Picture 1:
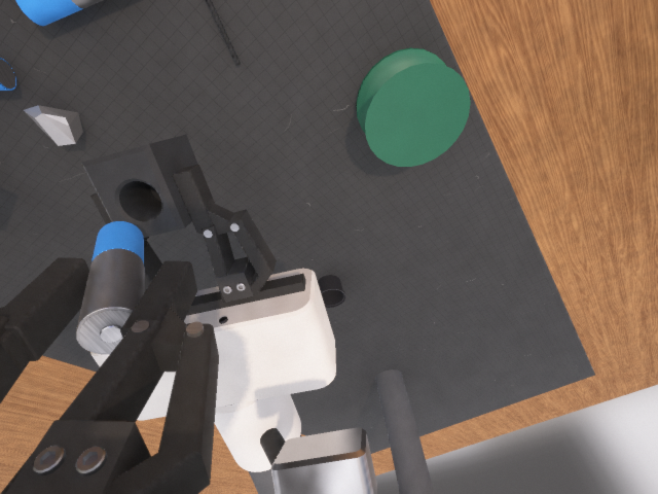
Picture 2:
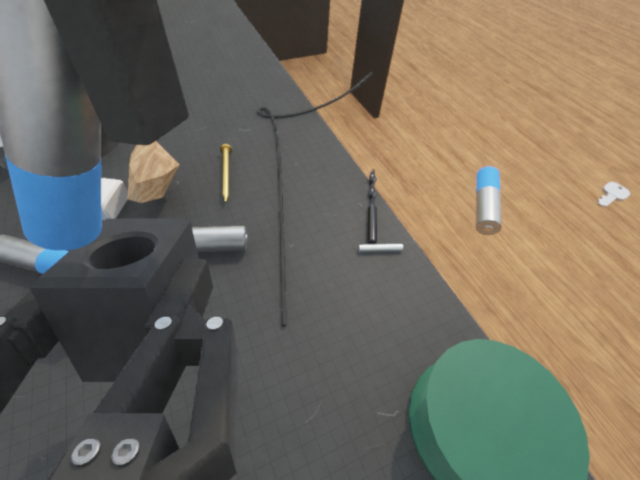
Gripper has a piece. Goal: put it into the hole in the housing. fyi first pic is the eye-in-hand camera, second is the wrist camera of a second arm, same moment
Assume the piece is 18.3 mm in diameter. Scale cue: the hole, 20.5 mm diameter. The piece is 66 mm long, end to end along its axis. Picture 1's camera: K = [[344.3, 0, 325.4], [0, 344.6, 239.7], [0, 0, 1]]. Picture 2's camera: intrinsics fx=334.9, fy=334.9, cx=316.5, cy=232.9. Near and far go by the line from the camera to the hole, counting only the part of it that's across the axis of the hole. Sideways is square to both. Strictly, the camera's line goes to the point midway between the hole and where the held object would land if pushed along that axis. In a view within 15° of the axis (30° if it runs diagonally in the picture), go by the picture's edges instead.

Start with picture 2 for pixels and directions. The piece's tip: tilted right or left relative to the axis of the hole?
left
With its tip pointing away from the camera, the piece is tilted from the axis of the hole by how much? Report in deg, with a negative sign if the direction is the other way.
+25
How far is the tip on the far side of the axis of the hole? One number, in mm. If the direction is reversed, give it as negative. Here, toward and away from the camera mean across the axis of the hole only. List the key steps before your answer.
Picture 2: tip at (64, 227), hole at (121, 248)
Picture 1: tip at (121, 239), hole at (139, 202)
Let g be the gap along the axis, d the offset away from picture 2's camera, and s the offset to the right in picture 2
s ≈ -12.1 mm
In picture 2 it looks 10.5 mm out along the axis: 0.88 g + 0.47 d + 0.02 s = 10.5
In picture 1 it looks 10.0 mm across the axis (down is positive): -0.91 d - 0.42 s = 10.0
Solving: g = 15.1 mm, d = -5.4 mm
=> -5.4
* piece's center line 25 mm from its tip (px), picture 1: (118, 266)
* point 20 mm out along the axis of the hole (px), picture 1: (115, 215)
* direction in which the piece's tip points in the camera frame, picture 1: [-0.43, -0.44, 0.79]
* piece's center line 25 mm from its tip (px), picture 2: (56, 157)
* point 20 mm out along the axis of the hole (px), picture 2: (102, 195)
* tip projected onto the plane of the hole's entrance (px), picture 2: (83, 269)
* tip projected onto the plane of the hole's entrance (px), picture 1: (138, 227)
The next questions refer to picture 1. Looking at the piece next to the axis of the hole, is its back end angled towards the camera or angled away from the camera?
towards
